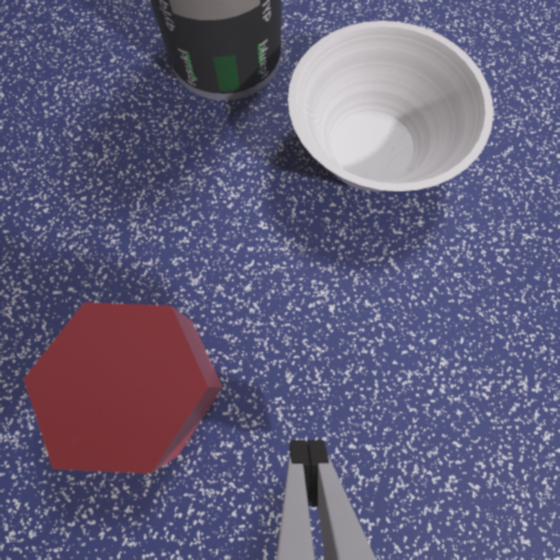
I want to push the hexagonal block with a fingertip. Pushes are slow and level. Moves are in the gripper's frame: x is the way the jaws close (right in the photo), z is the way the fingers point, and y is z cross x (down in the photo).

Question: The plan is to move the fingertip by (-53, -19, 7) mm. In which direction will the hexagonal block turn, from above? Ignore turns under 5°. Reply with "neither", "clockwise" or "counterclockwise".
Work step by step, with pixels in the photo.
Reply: The push goes from (307, 459) to (169, 402).
In the photo, it goes mostly left.
The center of mass is at (133, 383). Projected to the push's height, it's at (127, 383).
The push's line passes through the center of mass.
Pushing left, through the center of mass, slides it with almost no turn.
Answer: neither
